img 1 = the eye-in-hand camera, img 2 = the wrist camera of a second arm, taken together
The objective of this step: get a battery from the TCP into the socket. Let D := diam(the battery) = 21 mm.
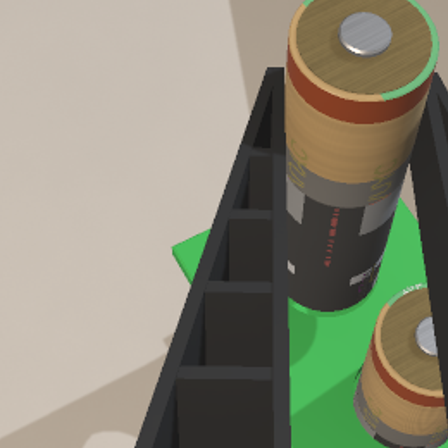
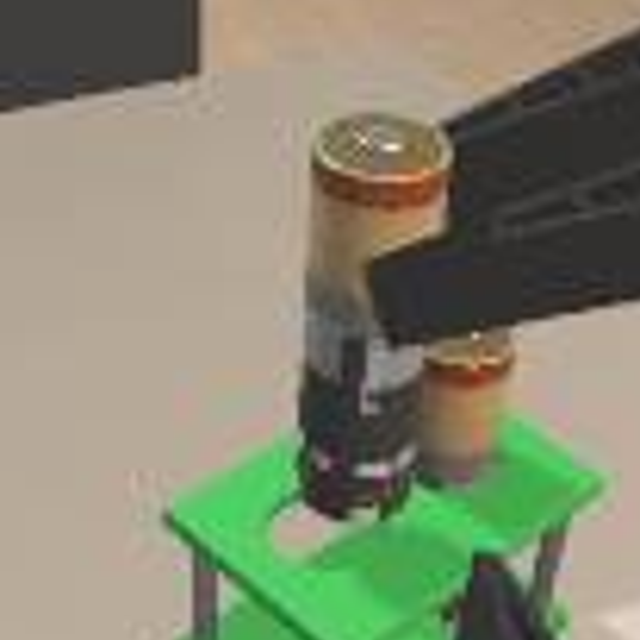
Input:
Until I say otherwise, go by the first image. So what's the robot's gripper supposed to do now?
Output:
Shift the battery 0.44 cm further from the camera. Then guide it straight in.
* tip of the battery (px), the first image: [325, 264]
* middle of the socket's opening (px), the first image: [324, 267]
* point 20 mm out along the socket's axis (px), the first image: [332, 221]
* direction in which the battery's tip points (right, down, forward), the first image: [-0.07, 0.47, 0.88]
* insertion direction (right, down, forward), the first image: [-0.07, 0.47, 0.88]
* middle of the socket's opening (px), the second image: [325, 526]
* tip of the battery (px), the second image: [352, 485]
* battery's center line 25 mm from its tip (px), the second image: [362, 376]
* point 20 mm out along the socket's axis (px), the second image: [331, 445]
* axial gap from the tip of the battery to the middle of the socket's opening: 1.04 cm
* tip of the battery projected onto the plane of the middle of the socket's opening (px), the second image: [349, 526]
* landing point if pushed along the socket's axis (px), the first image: [322, 286]
